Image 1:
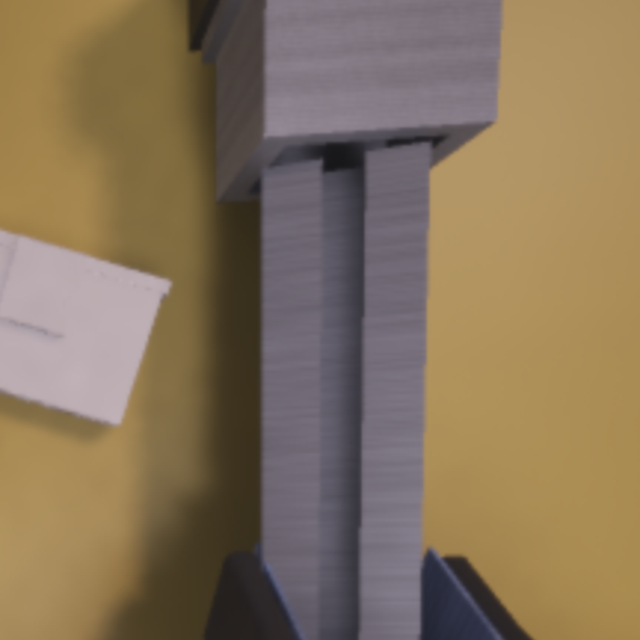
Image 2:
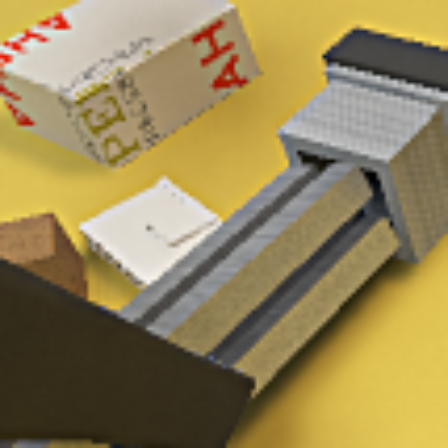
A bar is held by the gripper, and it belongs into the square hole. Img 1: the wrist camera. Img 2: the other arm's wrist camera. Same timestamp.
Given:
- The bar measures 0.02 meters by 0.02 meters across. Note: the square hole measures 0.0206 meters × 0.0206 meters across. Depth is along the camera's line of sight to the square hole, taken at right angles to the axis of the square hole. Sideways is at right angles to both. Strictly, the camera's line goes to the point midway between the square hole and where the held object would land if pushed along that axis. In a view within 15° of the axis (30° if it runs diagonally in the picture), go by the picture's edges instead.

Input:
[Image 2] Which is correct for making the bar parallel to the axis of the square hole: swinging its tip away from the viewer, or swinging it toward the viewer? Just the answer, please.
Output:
toward
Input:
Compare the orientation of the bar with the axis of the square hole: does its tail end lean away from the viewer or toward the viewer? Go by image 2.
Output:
toward
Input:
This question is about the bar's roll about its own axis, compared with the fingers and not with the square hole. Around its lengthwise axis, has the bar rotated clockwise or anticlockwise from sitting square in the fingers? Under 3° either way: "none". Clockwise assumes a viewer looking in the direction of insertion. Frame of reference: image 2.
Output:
anticlockwise
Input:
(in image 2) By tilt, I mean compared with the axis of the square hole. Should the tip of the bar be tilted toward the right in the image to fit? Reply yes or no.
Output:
no
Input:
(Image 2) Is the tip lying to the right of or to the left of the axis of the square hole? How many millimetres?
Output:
0.1 mm right
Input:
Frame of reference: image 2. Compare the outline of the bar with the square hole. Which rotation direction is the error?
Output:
Counterclockwise
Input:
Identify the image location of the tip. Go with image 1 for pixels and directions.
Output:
[340, 181]
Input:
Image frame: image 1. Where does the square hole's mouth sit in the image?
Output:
[339, 167]
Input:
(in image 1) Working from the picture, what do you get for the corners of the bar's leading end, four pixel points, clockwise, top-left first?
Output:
[262, 168], [430, 141], [410, 192], [266, 213]
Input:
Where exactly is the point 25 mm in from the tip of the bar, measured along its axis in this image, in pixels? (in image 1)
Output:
[338, 363]
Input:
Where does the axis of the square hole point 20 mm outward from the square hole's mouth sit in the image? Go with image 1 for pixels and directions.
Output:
[335, 315]
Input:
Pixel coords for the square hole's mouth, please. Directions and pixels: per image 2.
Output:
[350, 200]
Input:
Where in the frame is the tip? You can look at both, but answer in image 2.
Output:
[345, 205]
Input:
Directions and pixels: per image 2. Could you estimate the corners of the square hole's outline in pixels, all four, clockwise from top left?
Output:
[296, 149], [377, 172], [400, 248], [325, 226]
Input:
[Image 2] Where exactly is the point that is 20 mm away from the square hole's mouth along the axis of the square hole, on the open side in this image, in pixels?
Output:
[296, 255]
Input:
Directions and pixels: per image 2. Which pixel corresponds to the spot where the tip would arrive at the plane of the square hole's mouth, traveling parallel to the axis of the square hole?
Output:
[350, 200]
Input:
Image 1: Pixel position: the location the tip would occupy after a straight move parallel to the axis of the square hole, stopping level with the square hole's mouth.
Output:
[340, 167]
